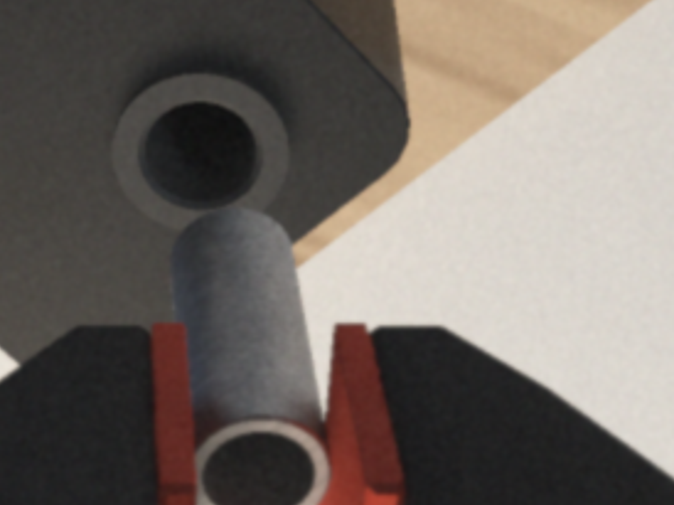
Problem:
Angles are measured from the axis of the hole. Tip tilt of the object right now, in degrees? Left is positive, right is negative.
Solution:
+5°

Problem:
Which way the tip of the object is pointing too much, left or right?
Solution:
It points too much to the left.

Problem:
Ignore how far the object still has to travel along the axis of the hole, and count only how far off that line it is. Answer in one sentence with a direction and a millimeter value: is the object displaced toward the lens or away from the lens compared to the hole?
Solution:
It is displaced 3.2 mm toward the lens.

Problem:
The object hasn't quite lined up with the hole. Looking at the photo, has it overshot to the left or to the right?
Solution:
It has overshot to the right.

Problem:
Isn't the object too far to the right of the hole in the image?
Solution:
Yes
